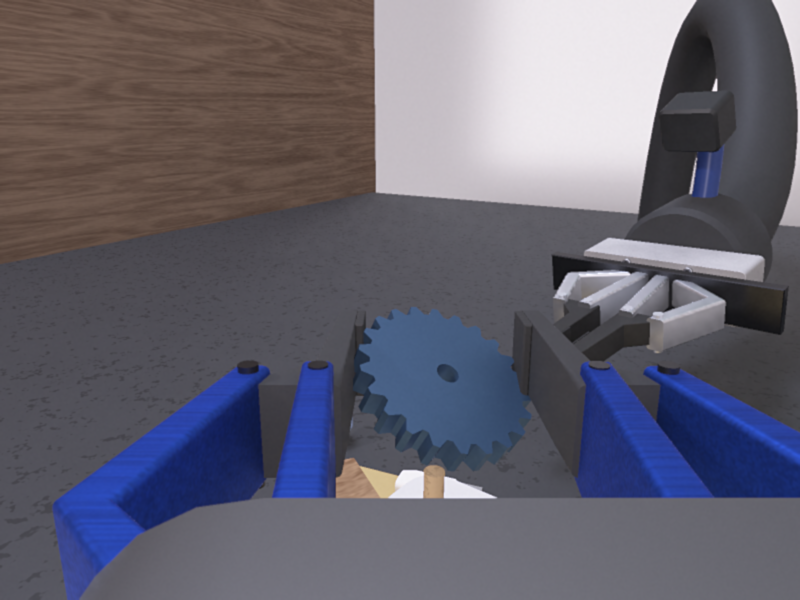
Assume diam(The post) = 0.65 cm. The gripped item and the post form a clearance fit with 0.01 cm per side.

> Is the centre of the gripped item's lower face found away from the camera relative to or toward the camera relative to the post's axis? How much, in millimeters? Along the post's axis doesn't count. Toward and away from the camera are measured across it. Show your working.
Bottom at x=436, y=391, post at x=434, y=471
Gap along the axis ≈ 27.8 mm
Pushed straight on, it lands at x=434, y=473
Its miss has a component of 2.2 px toward the camera
Scale that way ≈ 1.88 px/mm
Offset = 2.2 / 1.88 = 1.2 mm
Answer: Toward, 1.2 mm

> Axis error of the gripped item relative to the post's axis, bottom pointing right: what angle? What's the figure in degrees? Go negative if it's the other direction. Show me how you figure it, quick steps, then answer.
Bottom at x=436, y=391
10 mm back along its center line: x=450, y=369
If it were straight, that would be at x=437, y=359
The difference has a component of 13.2 px right
At about 3.53 px/mm, that's 13.2 / 3.53 = 3.7 mm
Its rear end leans asin(3.7 / 10) = 22° that way, so its bottom points left
Answer: -22

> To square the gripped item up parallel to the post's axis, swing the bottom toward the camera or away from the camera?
Toward
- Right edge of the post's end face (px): x=444, y=471
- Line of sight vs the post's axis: 57°
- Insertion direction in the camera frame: [0.00, 0.95, 0.30]
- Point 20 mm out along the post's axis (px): x=435, y=412
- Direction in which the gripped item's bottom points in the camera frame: [-0.35, 0.71, 0.60]
